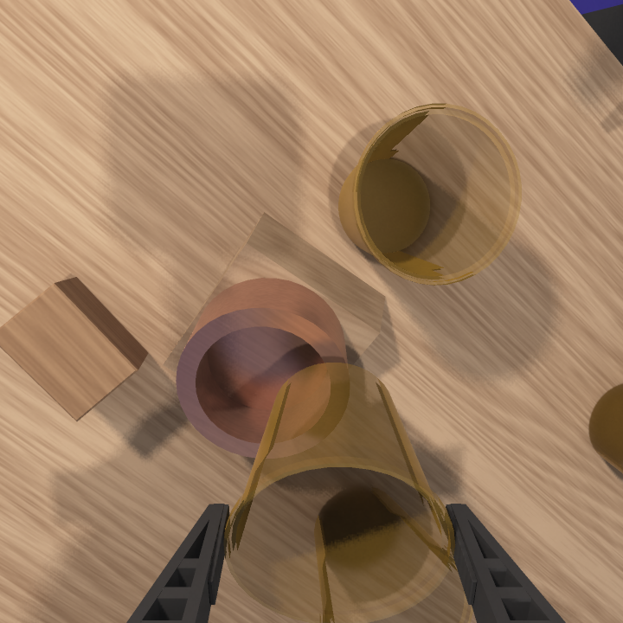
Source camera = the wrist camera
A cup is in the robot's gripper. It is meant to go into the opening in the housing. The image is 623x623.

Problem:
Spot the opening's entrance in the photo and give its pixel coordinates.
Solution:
[263, 388]
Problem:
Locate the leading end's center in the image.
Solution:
[333, 413]
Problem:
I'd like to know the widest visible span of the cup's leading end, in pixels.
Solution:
120
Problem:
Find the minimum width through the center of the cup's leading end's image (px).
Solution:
97
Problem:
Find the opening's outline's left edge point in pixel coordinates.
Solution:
[195, 384]
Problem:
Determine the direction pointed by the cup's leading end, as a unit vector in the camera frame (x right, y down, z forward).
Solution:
[0.01, -0.44, 0.90]
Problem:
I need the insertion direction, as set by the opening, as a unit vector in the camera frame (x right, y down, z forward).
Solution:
[0.00, -0.39, 0.92]
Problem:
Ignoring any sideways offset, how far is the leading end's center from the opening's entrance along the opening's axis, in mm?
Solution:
6.4 mm
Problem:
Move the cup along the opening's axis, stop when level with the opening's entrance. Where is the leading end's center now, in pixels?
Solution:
[332, 402]
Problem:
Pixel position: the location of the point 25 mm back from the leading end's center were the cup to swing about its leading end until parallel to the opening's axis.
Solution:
[336, 467]
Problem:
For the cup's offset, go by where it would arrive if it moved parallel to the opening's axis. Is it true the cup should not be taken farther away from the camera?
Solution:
Yes
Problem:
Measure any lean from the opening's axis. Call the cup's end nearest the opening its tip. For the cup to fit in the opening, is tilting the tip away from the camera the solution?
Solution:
Yes
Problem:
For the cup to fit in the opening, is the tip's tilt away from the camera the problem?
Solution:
No
